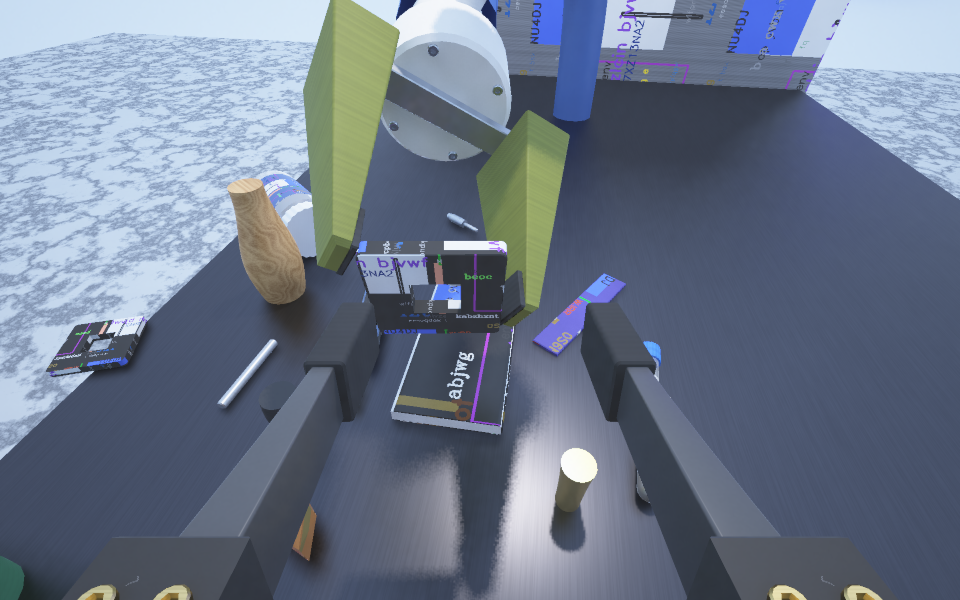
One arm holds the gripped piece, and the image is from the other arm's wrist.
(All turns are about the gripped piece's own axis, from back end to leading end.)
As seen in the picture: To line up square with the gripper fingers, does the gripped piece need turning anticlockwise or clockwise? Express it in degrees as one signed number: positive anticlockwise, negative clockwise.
-31
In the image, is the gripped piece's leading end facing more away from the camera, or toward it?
Toward
